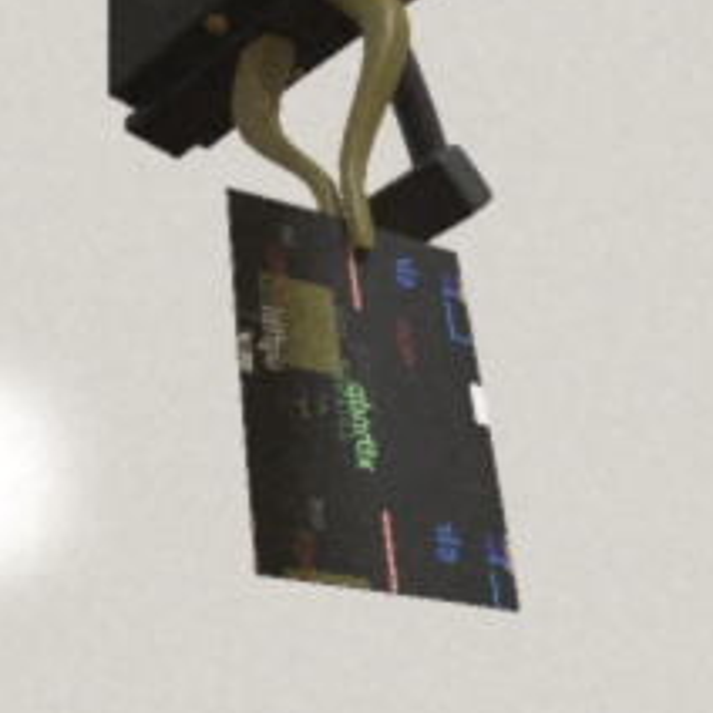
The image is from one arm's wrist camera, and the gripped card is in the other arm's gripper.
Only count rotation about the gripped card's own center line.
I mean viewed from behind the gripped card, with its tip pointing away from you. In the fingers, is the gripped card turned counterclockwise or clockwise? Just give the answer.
Clockwise
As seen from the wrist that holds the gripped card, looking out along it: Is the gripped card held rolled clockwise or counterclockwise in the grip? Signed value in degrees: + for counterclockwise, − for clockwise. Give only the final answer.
-19.2
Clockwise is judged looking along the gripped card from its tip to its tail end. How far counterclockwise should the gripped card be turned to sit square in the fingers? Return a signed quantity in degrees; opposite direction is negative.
-19.2
